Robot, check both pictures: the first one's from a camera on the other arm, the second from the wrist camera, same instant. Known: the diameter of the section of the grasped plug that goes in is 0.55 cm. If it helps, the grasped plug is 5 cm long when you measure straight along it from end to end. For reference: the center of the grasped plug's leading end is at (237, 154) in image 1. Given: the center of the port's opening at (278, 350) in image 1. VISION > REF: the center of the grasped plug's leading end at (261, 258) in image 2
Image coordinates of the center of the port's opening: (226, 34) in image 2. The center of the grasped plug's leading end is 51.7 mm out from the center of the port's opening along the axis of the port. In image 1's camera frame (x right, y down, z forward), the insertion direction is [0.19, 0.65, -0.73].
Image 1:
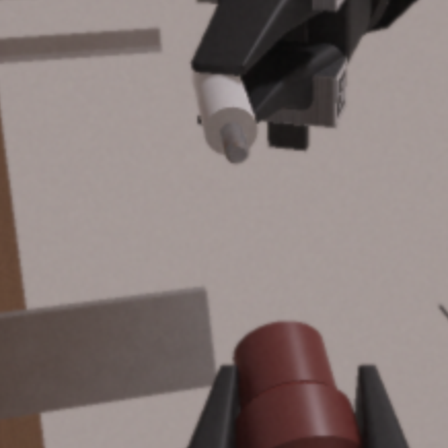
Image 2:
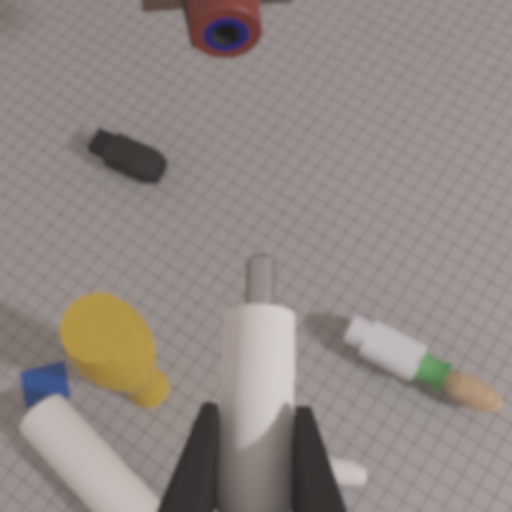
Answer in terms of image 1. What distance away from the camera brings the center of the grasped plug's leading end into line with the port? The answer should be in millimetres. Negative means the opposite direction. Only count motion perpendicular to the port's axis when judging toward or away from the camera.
3
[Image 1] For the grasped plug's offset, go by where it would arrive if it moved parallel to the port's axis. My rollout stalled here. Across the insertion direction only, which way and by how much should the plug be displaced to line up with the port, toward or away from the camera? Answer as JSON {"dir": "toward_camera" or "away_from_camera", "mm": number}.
{"dir": "away_from_camera", "mm": 3}
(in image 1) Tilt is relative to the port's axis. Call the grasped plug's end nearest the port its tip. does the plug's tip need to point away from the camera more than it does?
yes
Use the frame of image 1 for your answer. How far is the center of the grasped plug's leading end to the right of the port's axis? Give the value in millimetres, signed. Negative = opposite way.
0
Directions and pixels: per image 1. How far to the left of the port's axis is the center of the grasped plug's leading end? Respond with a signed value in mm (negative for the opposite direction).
0
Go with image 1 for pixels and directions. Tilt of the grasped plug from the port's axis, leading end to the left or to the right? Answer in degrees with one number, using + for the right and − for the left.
2
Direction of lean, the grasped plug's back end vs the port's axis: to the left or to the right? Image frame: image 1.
left
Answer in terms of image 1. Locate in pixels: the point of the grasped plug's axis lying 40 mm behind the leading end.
(216, 81)
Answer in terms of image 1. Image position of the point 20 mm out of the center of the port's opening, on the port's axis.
(260, 266)
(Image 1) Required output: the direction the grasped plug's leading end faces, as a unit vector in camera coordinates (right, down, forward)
[0.21, 0.56, -0.80]
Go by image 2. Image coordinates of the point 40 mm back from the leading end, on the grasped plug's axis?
(253, 486)
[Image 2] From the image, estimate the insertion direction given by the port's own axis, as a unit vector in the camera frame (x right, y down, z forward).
[-0.08, -0.93, 0.36]
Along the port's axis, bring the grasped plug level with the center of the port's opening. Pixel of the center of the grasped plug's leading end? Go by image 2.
(241, 33)
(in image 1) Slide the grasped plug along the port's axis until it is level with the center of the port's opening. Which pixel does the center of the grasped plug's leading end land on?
(278, 338)
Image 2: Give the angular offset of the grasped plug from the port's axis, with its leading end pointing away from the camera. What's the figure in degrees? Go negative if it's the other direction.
-1
